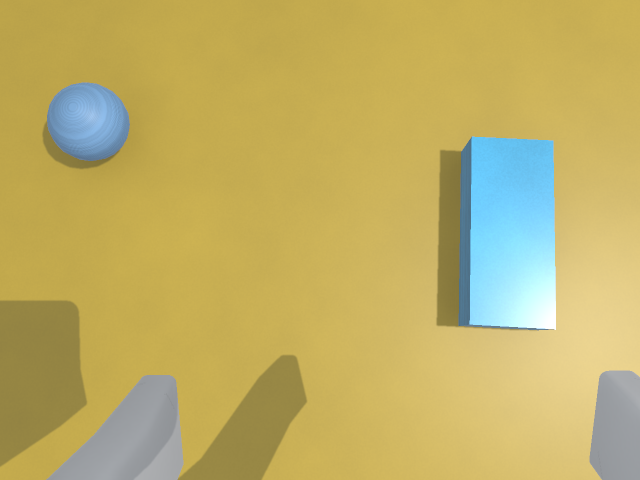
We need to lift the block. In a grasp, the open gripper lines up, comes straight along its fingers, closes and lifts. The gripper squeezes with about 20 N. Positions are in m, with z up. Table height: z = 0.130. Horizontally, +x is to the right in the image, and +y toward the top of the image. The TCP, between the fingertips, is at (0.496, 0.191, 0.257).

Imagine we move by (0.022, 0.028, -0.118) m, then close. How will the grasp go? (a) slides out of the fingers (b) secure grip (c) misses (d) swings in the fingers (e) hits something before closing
e

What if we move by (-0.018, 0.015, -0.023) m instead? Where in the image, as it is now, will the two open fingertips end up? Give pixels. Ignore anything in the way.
(128, 340) and (458, 337)
